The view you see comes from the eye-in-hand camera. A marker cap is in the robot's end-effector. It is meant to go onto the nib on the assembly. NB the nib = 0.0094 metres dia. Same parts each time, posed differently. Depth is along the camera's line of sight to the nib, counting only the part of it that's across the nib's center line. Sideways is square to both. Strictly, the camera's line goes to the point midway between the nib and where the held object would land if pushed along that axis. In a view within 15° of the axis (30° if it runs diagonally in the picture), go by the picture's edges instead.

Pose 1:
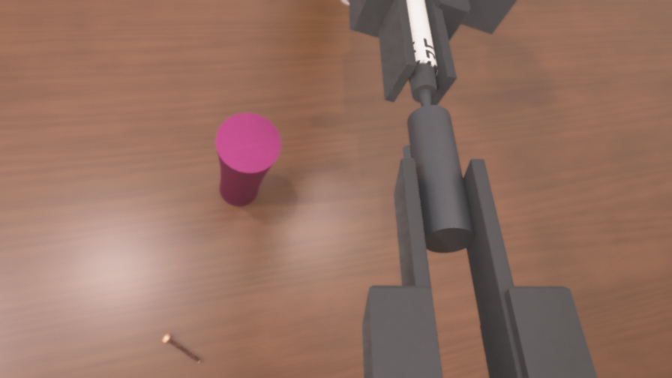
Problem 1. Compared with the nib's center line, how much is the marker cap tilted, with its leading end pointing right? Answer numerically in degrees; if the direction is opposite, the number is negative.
0
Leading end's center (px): (428, 119)
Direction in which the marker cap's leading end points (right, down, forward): [-0.01, -0.82, 0.58]

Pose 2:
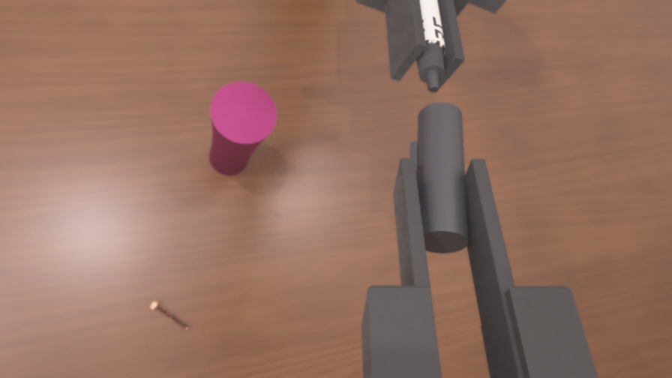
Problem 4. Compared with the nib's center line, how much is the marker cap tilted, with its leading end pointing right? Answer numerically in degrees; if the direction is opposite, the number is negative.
+5
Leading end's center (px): (439, 116)
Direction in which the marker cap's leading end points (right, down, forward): [0.10, -0.85, 0.52]

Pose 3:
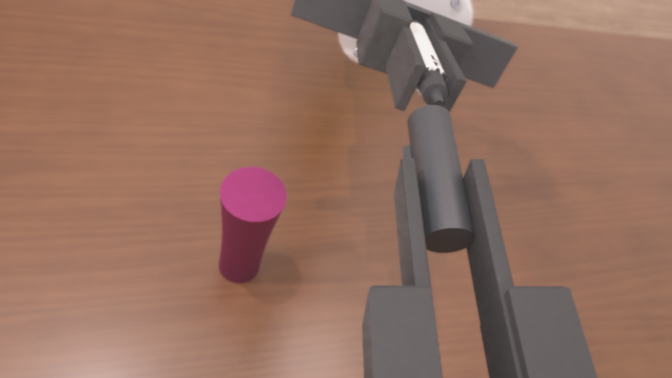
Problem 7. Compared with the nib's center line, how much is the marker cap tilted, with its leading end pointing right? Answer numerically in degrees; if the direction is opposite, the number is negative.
+7
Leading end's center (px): (428, 119)
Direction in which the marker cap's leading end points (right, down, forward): [0.00, -0.82, 0.58]

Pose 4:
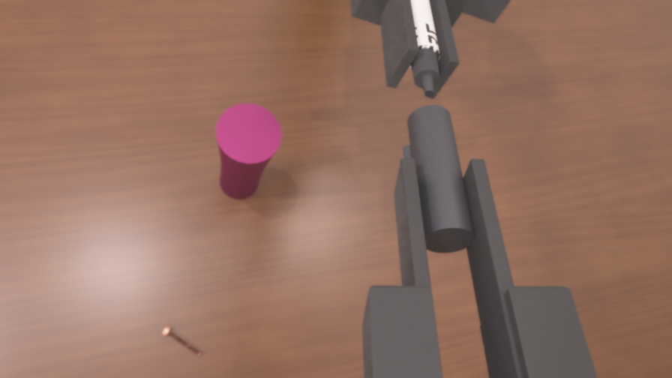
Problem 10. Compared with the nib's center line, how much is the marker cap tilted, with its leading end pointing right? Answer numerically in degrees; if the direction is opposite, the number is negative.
0
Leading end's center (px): (428, 119)
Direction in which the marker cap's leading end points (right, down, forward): [0.00, -0.82, 0.58]

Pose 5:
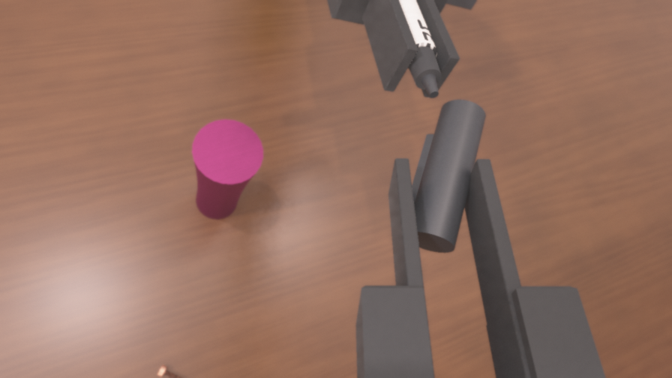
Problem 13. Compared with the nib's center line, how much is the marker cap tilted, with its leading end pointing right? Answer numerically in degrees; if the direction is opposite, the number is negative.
+29
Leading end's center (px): (463, 112)
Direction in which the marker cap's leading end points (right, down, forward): [0.31, -0.87, 0.38]

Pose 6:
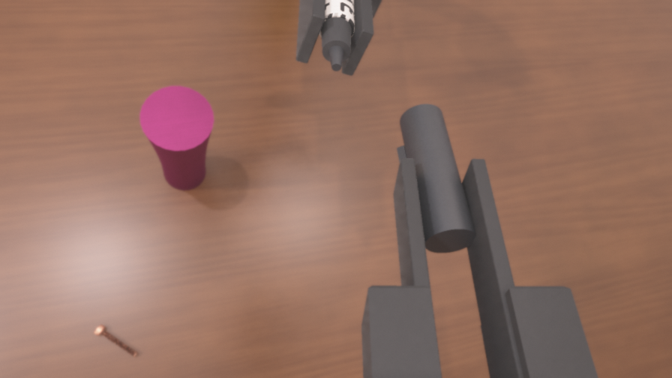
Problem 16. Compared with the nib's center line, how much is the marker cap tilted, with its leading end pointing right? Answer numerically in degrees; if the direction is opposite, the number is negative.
-4
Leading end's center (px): (420, 118)
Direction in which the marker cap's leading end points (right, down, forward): [-0.08, -0.83, 0.56]

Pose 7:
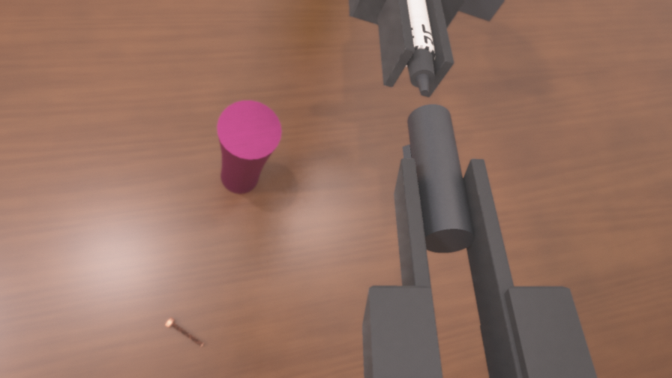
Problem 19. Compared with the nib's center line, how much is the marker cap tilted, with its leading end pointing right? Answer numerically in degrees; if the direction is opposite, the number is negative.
0
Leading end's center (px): (428, 118)
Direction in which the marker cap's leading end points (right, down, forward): [-0.01, -0.82, 0.57]

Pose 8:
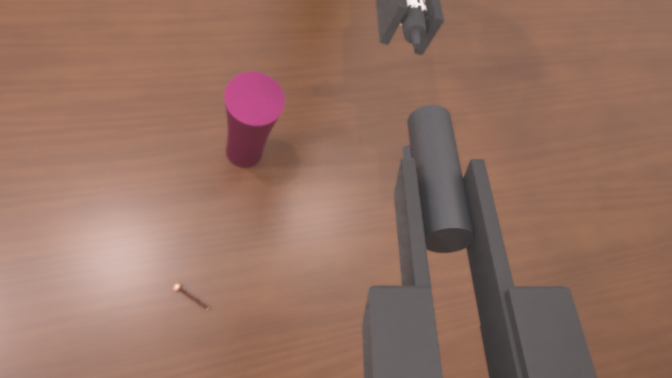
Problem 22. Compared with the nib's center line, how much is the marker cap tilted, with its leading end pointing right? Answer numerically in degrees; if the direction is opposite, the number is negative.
0
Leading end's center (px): (428, 119)
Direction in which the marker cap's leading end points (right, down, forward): [0.00, -0.82, 0.58]
